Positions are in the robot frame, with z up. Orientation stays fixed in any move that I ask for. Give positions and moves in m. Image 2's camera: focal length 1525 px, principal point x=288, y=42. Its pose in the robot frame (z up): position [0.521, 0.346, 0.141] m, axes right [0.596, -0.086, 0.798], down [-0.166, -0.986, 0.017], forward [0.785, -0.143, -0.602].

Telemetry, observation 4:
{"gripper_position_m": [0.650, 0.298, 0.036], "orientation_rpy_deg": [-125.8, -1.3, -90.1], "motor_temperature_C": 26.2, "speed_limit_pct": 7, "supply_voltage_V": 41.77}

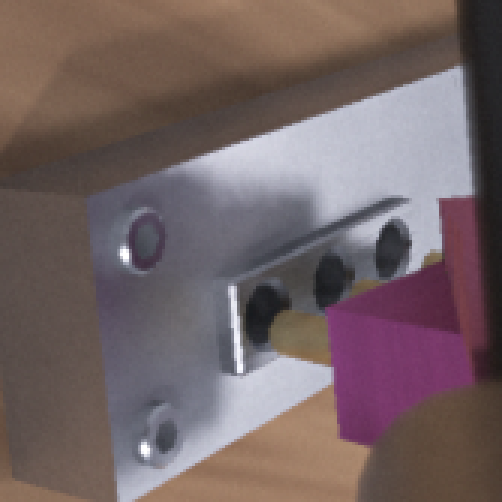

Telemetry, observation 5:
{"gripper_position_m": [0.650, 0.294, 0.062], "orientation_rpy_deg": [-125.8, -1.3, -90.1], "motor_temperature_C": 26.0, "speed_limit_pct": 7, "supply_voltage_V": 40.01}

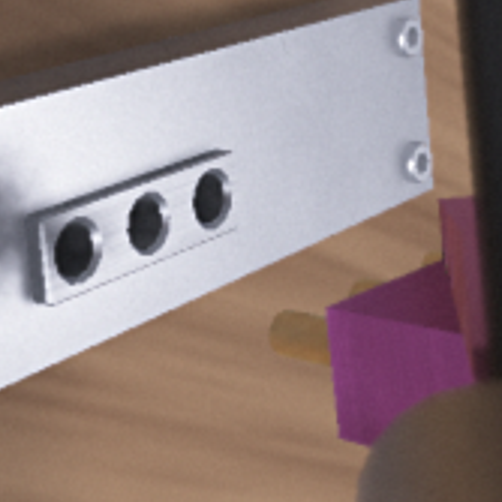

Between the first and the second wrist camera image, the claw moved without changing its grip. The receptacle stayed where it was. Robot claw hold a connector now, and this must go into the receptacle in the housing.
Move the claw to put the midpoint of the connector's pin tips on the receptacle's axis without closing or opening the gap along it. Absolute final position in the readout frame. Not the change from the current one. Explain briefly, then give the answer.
Now at [0.650, 0.294, 0.062]
Move by [-0.001, 0.006, 0.000]
x: 0.650 - 0.001 = 0.649
y: 0.294 + 0.006 = 0.300
z: 0.062 + 0.000 = 0.062
Answer: [0.649, 0.300, 0.062]
